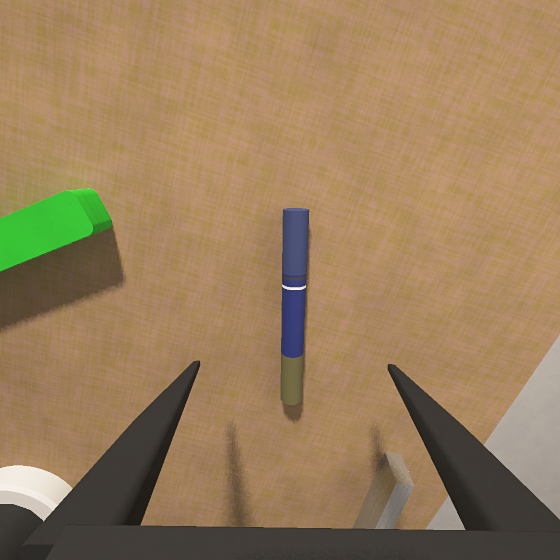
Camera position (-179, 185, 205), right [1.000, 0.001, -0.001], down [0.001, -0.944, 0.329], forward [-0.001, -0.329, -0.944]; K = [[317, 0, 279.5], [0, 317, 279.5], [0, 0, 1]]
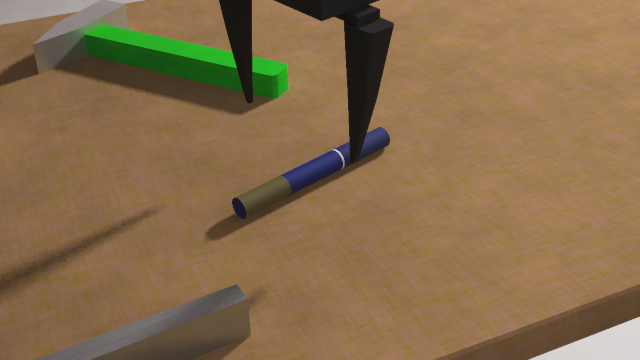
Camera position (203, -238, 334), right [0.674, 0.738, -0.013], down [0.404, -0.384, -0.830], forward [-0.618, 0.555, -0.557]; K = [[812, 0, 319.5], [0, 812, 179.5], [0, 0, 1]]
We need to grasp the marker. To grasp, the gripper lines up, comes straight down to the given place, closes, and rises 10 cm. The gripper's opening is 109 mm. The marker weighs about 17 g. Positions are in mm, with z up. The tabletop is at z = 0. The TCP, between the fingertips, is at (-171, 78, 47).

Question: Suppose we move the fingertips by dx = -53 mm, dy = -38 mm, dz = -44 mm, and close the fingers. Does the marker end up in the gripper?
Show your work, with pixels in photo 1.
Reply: Open fingertips: (148, 373) and (293, 375)
Their height above the table: 3 mm
Way in: a finger hits the marker at (293, 387).
Answer: No.

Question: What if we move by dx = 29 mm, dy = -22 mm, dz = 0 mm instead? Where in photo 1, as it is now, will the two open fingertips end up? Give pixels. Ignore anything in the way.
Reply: (252, 394) and (432, 397)

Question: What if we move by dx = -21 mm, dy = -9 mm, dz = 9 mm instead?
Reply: (160, 386) and (353, 389)

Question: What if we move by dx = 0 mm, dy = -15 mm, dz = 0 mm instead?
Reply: (202, 384) and (384, 387)

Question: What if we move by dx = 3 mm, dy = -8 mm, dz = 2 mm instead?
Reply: (205, 377) and (392, 380)

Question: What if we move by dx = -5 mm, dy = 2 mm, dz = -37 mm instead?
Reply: (206, 329) and (364, 332)

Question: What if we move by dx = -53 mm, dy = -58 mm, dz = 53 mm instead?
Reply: (73, 529) and (299, 532)

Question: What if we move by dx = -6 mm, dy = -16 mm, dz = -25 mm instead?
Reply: (202, 362) and (364, 364)

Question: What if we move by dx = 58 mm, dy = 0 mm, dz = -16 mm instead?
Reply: (298, 348) and (471, 351)
